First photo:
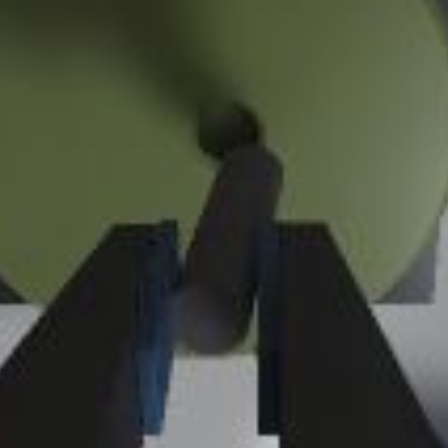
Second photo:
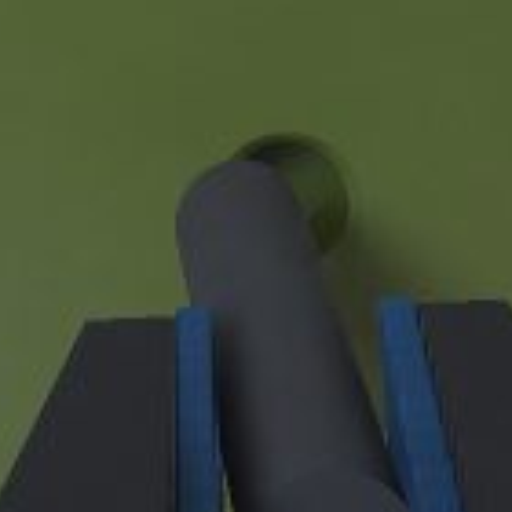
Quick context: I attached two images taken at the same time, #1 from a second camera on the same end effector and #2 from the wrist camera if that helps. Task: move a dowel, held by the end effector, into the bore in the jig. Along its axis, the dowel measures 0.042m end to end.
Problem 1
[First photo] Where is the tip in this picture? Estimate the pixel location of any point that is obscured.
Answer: [251, 175]

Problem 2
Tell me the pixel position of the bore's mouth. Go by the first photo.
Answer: [227, 135]

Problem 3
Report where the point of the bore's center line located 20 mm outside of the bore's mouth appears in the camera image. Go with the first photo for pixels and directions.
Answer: [220, 189]

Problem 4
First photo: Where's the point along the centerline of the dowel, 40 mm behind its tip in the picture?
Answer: [209, 311]

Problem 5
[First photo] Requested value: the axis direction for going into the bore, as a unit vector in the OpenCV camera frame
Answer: [0.00, -0.50, 0.86]

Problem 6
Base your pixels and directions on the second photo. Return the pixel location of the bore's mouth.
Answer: [287, 209]

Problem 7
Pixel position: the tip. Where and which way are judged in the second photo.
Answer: [239, 224]

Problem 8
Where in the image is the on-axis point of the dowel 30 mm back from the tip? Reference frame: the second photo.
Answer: [300, 441]

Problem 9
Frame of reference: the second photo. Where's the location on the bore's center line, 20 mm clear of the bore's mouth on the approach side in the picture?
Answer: [302, 335]

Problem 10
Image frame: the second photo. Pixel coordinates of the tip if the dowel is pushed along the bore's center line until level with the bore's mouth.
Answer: [236, 176]

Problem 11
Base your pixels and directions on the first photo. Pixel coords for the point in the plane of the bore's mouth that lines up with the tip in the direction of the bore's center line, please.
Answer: [252, 152]

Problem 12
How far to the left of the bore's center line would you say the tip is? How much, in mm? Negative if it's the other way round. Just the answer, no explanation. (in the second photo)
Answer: 4.1

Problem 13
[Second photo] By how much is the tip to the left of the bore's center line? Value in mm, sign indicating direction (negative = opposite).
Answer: 4.1

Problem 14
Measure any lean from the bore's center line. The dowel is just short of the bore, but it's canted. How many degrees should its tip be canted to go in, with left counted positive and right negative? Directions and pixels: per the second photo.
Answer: -6°

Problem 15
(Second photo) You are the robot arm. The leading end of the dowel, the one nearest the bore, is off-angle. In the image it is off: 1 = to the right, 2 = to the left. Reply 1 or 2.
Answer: 2

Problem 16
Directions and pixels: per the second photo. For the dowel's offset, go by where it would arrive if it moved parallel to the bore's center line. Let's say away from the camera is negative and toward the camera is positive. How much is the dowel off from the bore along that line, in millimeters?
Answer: +3.2 mm

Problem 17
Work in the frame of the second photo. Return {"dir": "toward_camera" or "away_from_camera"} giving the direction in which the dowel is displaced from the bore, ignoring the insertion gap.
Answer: {"dir": "toward_camera"}
